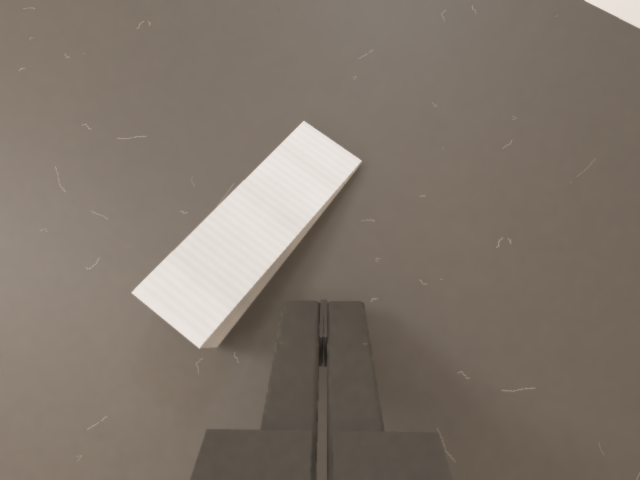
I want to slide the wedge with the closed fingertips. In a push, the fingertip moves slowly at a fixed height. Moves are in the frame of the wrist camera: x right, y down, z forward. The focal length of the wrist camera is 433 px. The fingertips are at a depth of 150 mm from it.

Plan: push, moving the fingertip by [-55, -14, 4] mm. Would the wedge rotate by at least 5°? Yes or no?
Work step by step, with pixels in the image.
The push goes from [323, 313] to [168, 271].
In the image, it goes mostly left.
The center of mass is at [240, 248].
The push's line passes below the center of mass.
Pushing left, below the center of mass, turns it clockwise.
Answer: Yes
